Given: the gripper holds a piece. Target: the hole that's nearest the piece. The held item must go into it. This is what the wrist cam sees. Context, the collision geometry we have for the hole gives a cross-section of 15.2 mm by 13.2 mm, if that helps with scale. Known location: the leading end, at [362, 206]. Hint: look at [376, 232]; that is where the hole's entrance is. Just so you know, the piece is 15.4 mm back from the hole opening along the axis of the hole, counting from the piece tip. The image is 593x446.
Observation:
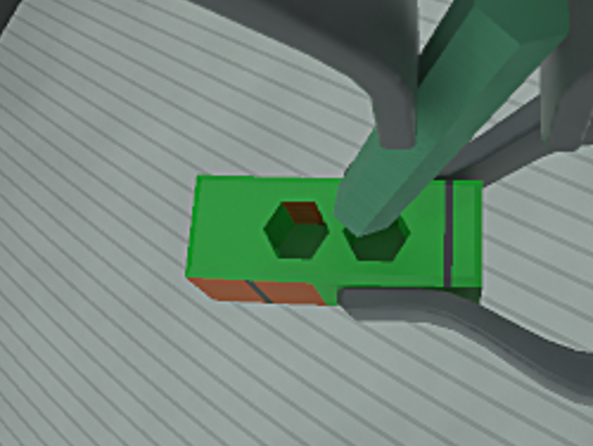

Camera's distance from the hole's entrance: 18.8 cm
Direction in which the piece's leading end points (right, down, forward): [-0.29, 0.37, 0.88]
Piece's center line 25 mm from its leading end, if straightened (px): [349, 162]
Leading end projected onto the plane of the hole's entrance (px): [369, 228]
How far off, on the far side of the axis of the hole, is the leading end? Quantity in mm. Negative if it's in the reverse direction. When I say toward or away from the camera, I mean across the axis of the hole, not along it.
+1
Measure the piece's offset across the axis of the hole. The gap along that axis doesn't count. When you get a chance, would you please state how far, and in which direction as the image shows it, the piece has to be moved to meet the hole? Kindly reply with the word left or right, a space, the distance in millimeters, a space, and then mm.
right 1 mm
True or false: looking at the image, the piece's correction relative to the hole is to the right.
True
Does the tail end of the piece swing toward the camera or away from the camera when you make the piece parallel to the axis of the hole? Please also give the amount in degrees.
7° away
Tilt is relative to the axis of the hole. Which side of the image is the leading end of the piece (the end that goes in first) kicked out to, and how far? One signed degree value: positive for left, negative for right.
16°
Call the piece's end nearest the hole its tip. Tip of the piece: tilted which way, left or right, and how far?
16° to the left
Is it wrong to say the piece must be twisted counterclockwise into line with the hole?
Yes
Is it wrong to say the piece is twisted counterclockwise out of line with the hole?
No
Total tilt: 17°
